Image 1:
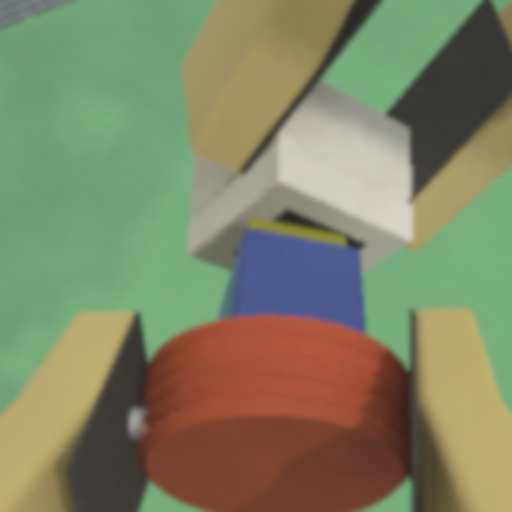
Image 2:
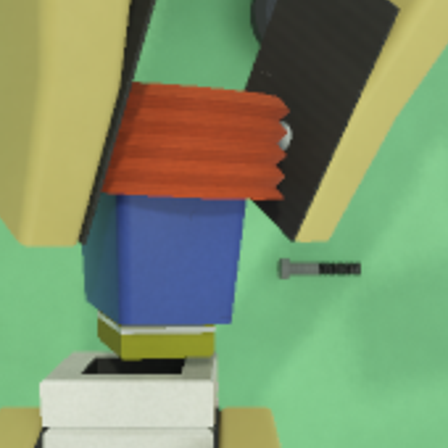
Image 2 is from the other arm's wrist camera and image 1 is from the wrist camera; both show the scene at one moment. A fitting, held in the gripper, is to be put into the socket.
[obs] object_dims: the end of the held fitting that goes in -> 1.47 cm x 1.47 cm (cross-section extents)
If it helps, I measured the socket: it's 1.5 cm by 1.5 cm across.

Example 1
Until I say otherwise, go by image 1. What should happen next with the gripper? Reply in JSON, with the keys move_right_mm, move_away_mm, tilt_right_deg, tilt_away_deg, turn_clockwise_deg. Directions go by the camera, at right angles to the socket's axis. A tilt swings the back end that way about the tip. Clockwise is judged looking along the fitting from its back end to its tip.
{"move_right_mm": 1.8, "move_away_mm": 3.1, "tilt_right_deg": 2, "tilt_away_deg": 3, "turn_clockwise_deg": 22}

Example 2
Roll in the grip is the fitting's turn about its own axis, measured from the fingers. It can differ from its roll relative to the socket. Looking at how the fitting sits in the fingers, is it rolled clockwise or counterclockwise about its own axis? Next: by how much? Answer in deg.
18° clockwise

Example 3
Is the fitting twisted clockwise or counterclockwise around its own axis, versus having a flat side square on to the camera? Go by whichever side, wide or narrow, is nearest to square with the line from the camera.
clockwise
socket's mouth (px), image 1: (299, 248)
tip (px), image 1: (288, 253)
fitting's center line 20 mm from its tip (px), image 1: (282, 364)
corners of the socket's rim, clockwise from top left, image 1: (234, 253), (287, 209), (365, 244), (310, 283)
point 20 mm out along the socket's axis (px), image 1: (298, 360)
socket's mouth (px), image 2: (136, 365)
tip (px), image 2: (154, 348)
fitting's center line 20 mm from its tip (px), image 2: (157, 218)
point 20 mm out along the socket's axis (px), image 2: (131, 237)
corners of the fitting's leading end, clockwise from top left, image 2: (100, 341), (182, 339), (210, 356), (122, 359)
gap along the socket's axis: 2.9 mm
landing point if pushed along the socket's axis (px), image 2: (154, 367)
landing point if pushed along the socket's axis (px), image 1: (288, 237)
